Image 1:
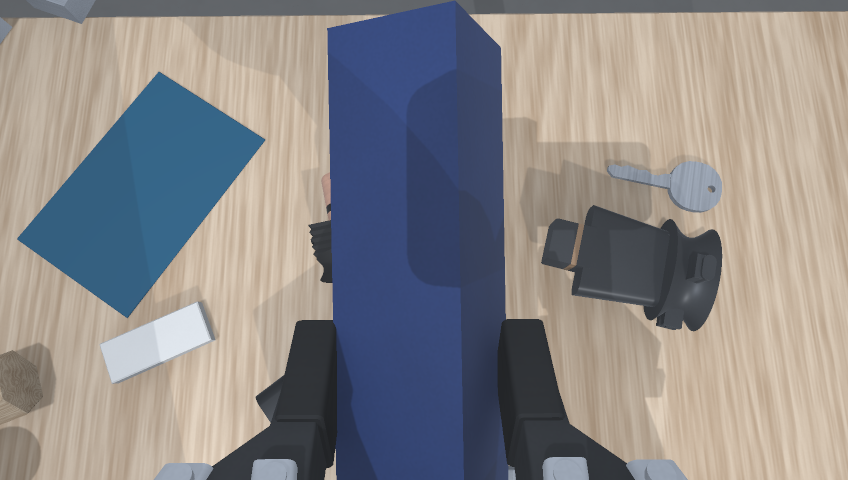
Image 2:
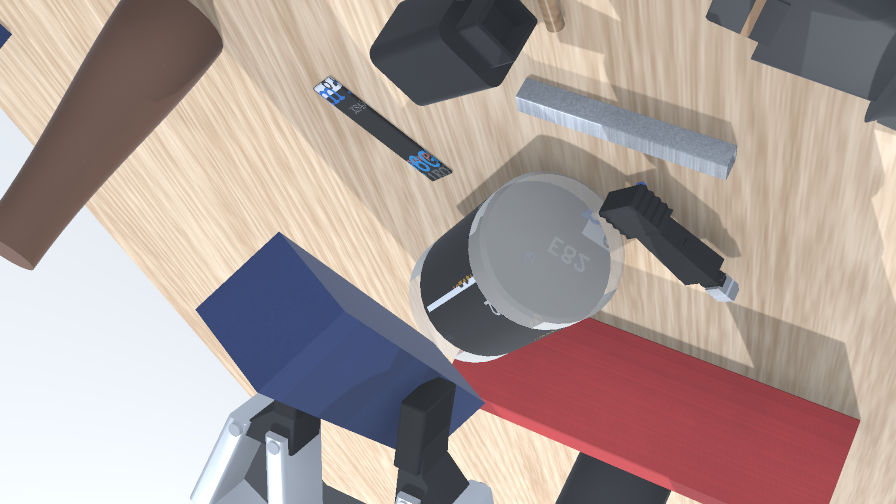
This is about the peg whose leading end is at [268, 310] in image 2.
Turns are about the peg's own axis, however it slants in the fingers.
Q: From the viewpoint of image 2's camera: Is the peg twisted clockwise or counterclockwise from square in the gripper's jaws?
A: clockwise
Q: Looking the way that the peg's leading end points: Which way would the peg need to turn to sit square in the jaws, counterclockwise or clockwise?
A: clockwise
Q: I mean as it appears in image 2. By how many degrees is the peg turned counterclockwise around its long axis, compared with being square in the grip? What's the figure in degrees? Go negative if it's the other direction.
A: -26
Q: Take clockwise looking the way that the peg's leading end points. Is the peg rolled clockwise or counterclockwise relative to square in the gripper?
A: counterclockwise
